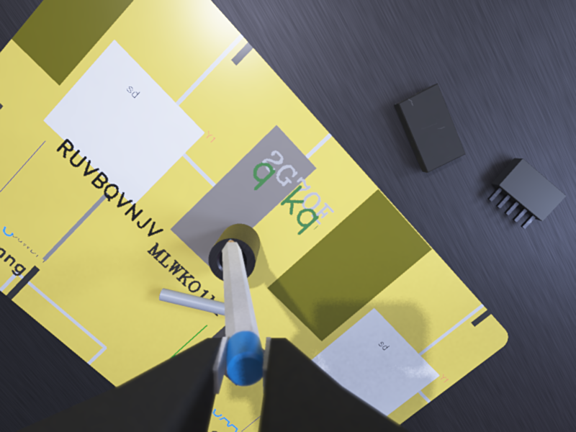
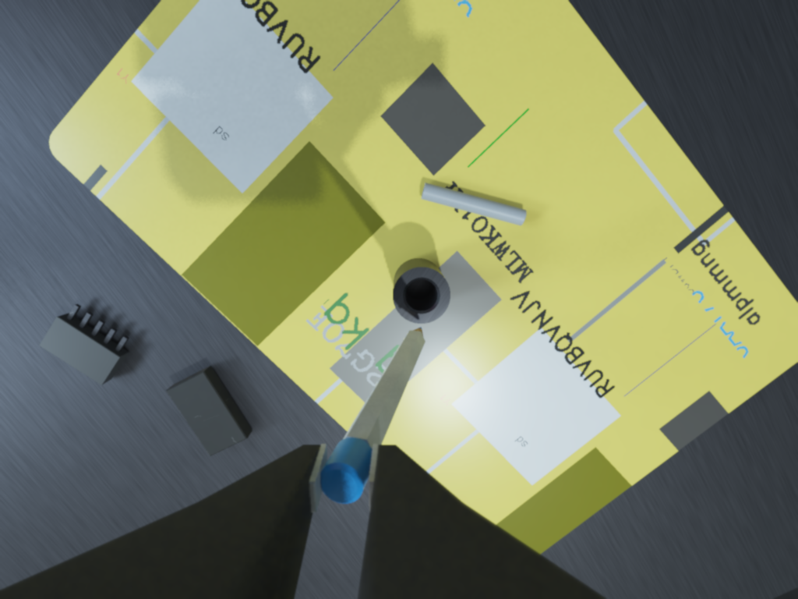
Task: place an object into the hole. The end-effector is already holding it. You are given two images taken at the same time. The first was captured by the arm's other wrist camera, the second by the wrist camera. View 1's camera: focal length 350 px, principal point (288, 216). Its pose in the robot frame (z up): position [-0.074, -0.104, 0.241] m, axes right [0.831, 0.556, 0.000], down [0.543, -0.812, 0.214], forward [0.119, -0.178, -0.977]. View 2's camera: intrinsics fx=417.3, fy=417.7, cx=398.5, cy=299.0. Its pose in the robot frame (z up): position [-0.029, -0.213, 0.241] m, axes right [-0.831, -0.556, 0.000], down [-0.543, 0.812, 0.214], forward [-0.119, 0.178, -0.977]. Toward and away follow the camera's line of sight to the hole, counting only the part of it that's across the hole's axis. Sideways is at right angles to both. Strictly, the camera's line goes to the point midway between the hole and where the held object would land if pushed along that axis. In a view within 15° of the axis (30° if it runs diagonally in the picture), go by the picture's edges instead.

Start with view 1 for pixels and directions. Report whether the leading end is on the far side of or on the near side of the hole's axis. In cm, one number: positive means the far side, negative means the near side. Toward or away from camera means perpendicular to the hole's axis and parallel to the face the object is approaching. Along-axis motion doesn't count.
-1.35
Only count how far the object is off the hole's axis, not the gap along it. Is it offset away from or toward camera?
Toward
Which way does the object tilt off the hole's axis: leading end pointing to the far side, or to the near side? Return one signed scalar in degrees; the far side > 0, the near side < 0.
+5
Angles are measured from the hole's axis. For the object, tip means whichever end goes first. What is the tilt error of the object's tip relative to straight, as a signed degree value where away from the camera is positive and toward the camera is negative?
+5°
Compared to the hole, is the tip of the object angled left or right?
Left.
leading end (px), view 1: (230, 240)
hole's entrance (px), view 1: (231, 260)
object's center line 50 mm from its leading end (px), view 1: (234, 270)
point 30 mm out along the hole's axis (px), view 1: (223, 280)
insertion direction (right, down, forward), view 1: [0.00, -0.21, 0.98]
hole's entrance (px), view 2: (421, 295)
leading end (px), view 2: (420, 328)
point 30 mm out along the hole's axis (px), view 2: (425, 310)
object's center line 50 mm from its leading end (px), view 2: (401, 364)
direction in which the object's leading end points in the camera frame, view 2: [0.19, -0.21, 0.96]
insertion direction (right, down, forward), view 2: [0.00, -0.21, 0.98]
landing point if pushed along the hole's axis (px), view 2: (420, 324)
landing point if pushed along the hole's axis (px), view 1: (232, 237)
